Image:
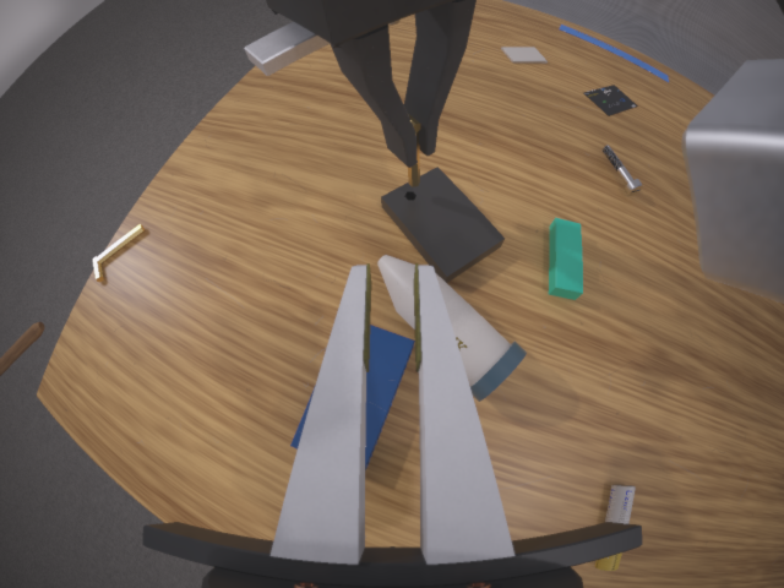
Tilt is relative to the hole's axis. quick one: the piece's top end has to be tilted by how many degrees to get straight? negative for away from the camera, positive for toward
-3°
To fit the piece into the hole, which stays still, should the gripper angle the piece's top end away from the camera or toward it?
Angle the top end 3 degrees away from the camera.
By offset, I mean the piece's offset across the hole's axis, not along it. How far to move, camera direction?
1.9 mm toward the camera.
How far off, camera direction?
1.9 mm too far from the camera.
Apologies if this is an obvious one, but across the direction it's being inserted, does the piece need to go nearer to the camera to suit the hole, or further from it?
nearer
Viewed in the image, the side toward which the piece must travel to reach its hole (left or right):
Left
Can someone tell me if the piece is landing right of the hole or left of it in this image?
It's landing right of it.
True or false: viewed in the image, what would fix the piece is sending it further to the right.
False
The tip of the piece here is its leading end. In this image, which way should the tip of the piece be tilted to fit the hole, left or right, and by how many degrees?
Left, 3 degrees
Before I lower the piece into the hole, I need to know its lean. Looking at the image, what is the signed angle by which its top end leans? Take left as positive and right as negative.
3°
